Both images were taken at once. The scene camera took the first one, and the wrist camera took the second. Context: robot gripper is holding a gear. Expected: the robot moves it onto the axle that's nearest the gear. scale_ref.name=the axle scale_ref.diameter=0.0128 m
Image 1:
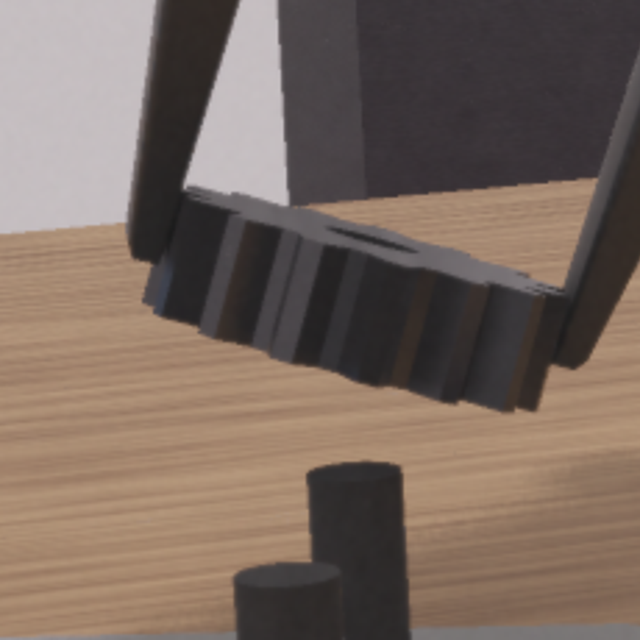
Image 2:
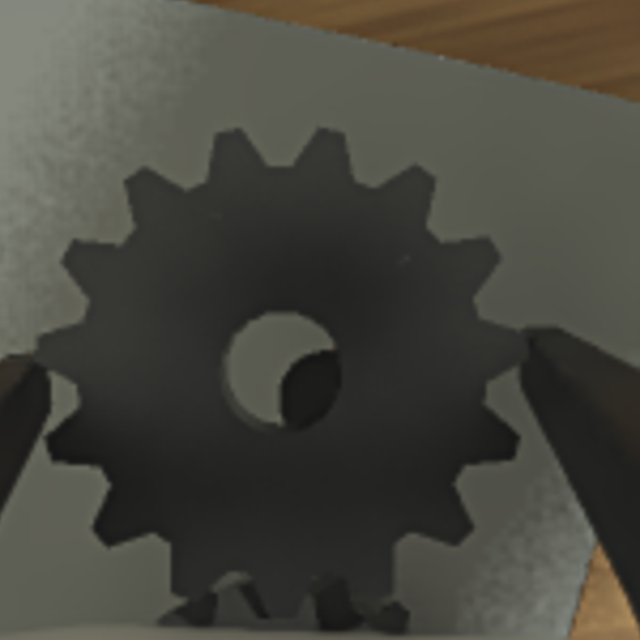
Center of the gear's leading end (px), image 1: (340, 355)
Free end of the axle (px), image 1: (354, 471)
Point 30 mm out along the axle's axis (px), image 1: (342, 247)
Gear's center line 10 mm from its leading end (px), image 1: (360, 283)
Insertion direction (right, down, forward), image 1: [0.05, 0.99, 0.17]
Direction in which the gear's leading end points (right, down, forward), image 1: [-0.27, 0.96, 0.08]
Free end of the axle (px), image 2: (325, 400)
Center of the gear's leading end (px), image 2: (283, 368)
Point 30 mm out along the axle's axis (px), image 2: (241, 422)
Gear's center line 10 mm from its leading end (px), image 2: (282, 371)
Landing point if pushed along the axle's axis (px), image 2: (321, 360)
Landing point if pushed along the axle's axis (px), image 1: (346, 463)

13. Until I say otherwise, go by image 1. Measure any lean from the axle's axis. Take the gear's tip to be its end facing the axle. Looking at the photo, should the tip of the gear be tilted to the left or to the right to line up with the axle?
To the right.

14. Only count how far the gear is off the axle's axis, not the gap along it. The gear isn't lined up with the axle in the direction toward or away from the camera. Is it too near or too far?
Too far

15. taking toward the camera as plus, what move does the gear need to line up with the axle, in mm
+5.0 mm

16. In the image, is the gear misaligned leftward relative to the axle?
Yes

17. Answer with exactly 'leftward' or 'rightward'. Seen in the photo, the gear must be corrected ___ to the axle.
rightward

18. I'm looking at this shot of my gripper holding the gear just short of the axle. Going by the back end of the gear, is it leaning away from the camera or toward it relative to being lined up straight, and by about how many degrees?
Away from the camera, 4°

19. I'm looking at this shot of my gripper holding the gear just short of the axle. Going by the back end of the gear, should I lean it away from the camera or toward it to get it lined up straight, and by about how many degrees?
Toward the camera, 4°

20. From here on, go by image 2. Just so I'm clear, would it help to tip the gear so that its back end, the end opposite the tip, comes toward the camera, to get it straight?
No
